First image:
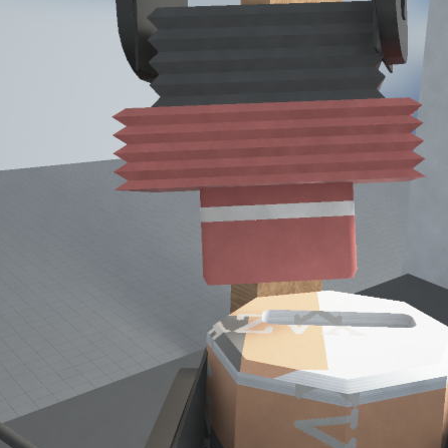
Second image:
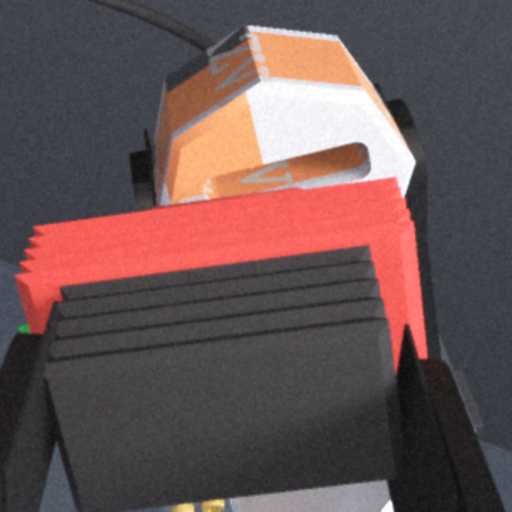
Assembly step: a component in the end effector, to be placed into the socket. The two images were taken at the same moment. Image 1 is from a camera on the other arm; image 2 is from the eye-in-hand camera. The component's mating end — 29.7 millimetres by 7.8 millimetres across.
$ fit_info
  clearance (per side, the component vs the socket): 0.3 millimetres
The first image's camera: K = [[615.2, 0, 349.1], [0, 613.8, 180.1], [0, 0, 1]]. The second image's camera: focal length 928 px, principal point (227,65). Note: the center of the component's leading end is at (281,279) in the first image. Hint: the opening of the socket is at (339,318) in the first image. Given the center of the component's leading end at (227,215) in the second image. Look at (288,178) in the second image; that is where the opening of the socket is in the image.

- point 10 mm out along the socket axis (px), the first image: (342,269)
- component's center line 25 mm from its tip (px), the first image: (276,152)
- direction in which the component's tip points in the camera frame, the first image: [0.05, 1.00, -0.03]
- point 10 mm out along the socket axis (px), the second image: (298,212)
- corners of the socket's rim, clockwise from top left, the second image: (200,179), (367,138), (373,176), (210,216)
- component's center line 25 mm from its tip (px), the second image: (226,301)
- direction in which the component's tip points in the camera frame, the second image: [0.01, -0.35, 0.94]
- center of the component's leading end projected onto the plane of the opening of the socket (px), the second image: (222,190)
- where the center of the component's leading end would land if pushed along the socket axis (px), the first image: (279,315)
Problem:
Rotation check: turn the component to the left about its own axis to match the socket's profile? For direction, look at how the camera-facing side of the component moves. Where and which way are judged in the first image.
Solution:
no
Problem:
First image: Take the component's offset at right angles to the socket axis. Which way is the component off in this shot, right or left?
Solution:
It's off to the left.
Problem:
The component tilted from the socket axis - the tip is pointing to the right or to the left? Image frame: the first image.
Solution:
right
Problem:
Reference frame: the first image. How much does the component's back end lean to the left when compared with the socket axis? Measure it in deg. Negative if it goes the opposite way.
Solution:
6
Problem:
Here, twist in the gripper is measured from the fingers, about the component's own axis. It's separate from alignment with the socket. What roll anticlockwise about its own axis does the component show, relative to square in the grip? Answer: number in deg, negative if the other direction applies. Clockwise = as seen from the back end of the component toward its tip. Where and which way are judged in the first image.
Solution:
13
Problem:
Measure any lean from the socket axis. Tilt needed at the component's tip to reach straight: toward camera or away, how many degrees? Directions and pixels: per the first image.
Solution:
Away, 9°
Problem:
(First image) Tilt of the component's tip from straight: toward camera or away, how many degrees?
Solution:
Toward, 9°
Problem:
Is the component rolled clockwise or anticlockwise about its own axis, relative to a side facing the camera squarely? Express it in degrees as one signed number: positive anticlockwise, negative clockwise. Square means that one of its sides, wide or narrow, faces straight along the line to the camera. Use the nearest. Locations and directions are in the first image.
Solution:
-4
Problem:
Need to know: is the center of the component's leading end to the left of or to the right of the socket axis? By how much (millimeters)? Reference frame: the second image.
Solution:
12 mm left
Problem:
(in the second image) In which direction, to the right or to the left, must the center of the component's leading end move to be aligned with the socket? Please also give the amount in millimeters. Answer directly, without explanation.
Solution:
12 mm right
